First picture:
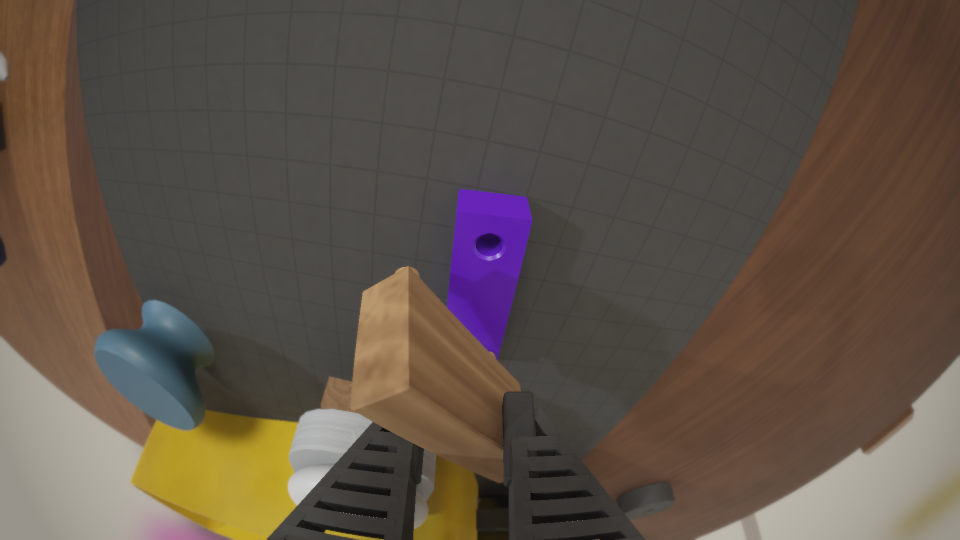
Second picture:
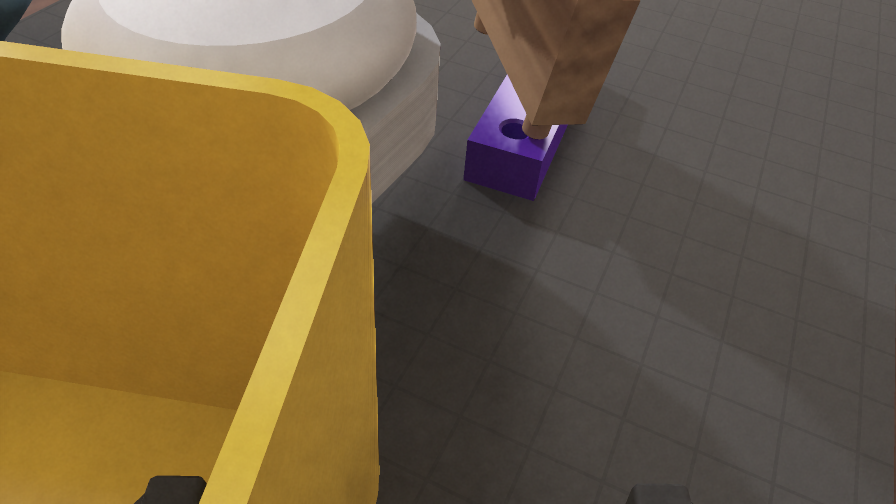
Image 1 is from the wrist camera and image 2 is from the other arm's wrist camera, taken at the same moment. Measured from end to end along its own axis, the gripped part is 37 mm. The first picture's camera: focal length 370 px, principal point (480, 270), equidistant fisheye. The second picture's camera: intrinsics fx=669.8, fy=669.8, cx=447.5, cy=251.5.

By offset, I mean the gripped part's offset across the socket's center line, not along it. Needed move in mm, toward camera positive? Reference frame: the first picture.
3 mm

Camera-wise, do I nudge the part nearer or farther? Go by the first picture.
nearer

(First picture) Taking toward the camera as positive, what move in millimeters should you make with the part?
3 mm

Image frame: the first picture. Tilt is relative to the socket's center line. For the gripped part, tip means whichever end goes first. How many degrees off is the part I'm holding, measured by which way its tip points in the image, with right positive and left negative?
-8°

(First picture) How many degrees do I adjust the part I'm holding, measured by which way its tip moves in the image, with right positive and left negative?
8°

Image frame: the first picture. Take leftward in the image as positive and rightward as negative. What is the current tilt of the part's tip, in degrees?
8°

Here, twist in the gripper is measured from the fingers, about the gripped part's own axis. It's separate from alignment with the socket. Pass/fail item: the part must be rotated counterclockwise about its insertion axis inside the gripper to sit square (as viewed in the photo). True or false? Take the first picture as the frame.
False

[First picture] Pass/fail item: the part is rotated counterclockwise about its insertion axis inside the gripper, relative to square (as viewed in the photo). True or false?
True

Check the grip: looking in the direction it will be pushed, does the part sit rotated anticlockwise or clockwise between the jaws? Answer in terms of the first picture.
It sits rotated anticlockwise between the jaws.

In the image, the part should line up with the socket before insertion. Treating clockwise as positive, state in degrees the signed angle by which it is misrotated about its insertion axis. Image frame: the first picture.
-36°

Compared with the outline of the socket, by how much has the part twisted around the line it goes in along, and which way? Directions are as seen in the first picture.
Anticlockwise, 36°.

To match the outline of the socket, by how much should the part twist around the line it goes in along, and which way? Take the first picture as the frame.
Clockwise, 36°.

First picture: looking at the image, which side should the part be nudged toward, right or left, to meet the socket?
right

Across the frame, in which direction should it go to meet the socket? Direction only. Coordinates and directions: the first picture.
right
